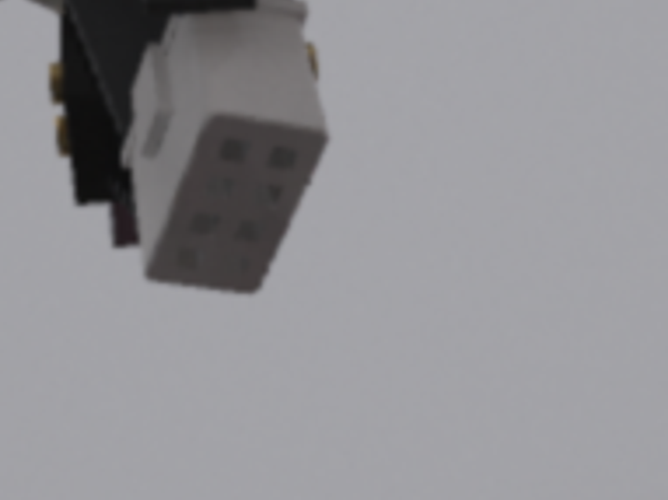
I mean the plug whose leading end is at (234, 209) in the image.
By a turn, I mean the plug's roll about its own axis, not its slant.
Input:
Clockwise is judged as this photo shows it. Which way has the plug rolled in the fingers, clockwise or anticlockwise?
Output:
clockwise

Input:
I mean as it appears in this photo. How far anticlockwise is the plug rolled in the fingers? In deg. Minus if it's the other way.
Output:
-19
